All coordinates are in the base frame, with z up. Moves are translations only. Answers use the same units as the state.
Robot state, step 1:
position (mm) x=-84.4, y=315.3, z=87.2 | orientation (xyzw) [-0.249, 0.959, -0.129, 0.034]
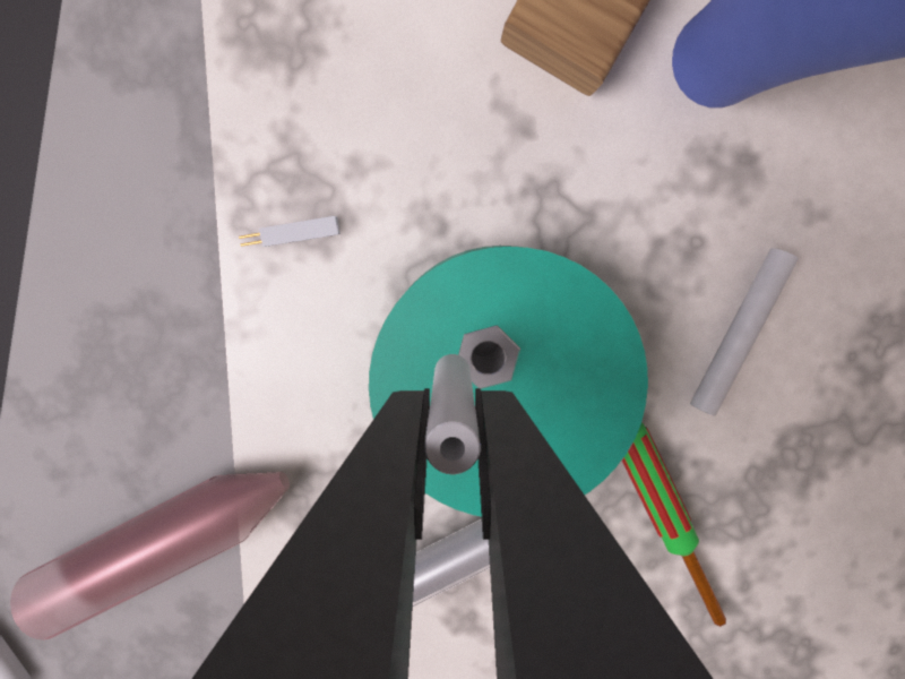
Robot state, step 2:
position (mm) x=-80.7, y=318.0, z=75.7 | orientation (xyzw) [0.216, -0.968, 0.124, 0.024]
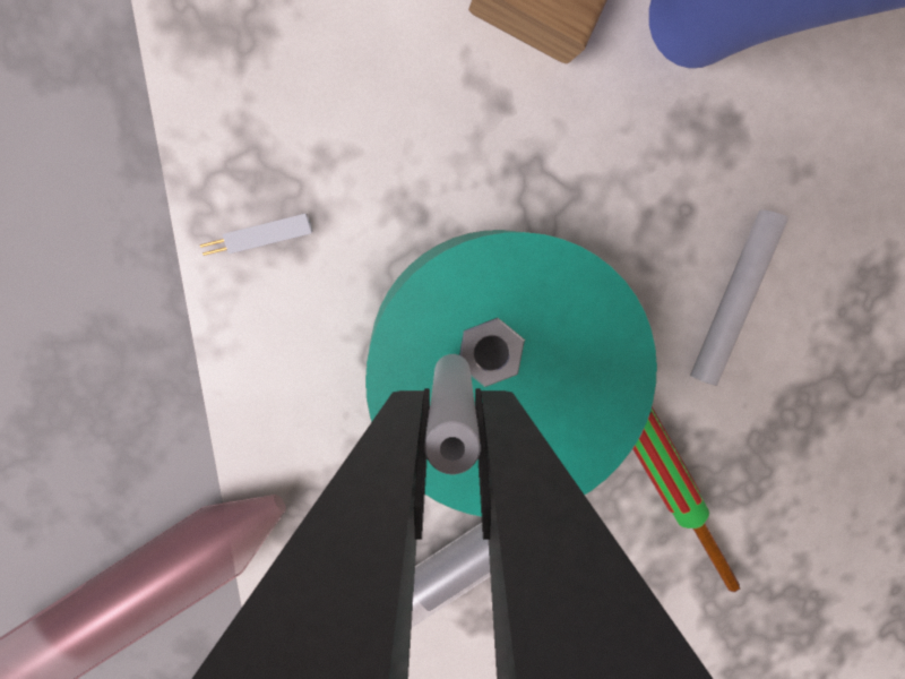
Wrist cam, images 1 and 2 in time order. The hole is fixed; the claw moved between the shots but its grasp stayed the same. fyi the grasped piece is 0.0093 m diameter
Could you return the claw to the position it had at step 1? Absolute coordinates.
x=-84.4, y=315.3, z=87.2

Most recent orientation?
[0.216, -0.968, 0.124, 0.024]

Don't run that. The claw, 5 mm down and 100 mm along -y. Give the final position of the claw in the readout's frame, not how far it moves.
x=-80.7, y=218.0, z=70.7
